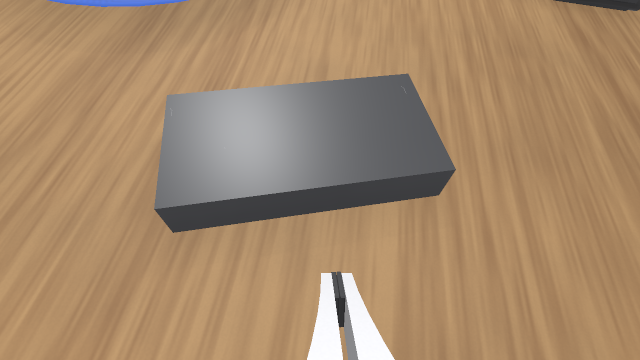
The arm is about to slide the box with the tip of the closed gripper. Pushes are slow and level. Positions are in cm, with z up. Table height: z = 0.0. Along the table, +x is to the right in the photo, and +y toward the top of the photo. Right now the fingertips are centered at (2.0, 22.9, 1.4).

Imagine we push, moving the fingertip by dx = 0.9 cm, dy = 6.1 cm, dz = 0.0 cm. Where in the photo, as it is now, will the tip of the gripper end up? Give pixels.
(351, 146)

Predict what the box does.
It slides, and turns counterclockwise by about 20° (seen from above).

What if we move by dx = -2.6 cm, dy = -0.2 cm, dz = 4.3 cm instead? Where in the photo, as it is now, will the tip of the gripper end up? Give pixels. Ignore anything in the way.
(236, 236)

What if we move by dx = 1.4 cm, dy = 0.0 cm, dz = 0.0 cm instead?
(375, 285)
